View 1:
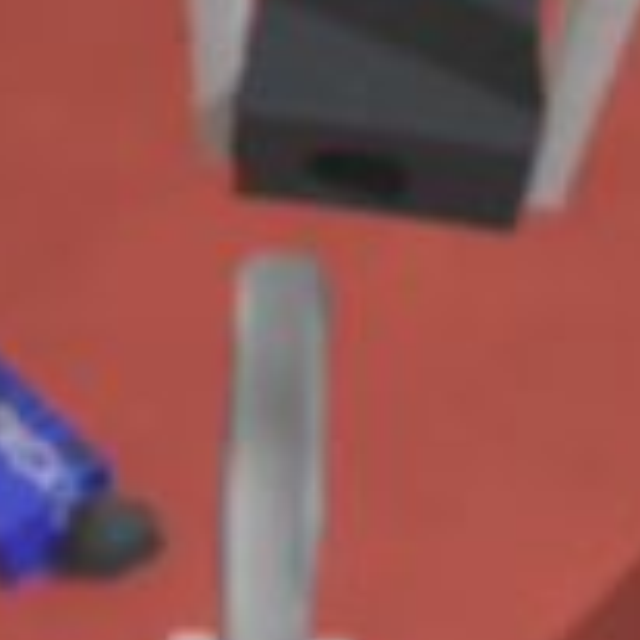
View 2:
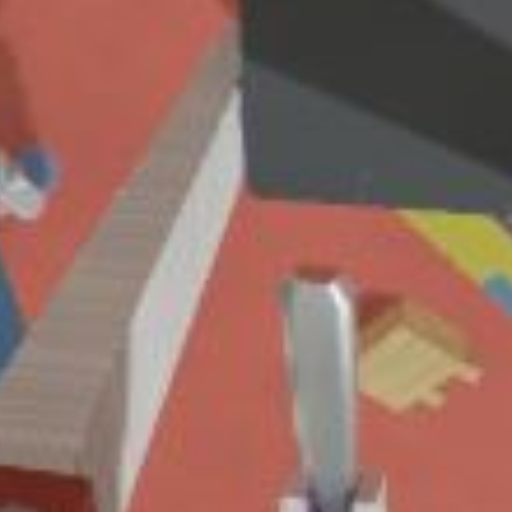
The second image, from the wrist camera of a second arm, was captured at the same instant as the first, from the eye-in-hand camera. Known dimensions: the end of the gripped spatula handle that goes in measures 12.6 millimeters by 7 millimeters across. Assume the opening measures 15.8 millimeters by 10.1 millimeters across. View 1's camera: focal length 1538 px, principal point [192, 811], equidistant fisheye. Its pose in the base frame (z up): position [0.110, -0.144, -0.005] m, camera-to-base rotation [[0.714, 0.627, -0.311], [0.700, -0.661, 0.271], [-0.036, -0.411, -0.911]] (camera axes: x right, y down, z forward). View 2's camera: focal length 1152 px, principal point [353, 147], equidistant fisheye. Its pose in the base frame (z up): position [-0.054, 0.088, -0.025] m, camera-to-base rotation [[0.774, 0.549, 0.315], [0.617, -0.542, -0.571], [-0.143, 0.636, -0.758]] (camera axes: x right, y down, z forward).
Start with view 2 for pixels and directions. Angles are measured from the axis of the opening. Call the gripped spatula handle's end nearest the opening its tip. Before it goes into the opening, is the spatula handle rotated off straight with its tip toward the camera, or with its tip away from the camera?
It's rotated with its tip away from the camera.
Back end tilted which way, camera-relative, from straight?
Toward the camera.
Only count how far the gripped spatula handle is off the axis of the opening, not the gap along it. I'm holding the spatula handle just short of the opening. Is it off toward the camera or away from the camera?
It's off toward the camera.
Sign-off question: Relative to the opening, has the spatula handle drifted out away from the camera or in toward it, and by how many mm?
In toward the camera, 3.9 mm
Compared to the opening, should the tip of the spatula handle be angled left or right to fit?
Right.
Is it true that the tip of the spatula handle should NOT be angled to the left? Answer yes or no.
yes
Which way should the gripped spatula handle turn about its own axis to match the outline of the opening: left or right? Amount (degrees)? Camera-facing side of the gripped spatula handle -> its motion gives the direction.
Right, 2 degrees
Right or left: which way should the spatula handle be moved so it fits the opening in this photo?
right
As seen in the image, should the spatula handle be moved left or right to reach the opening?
Right
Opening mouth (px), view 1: [355, 177]
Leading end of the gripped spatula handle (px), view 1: [283, 258]
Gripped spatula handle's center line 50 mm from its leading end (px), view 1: [265, 570]
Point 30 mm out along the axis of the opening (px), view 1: [339, 332]
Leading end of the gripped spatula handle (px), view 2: [316, 273]
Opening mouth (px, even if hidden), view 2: [375, 159]
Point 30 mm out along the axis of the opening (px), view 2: [368, 288]
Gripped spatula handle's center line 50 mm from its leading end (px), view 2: [329, 447]
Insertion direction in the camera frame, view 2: [0.02, -0.74, -0.68]
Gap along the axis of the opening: 22.1 mm
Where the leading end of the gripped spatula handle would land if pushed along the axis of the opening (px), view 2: [316, 176]
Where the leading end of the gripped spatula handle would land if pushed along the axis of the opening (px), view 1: [298, 147]
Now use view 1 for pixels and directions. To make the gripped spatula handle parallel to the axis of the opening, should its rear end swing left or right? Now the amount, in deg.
Left, 3 degrees
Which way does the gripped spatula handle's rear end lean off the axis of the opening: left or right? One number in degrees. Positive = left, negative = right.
-3
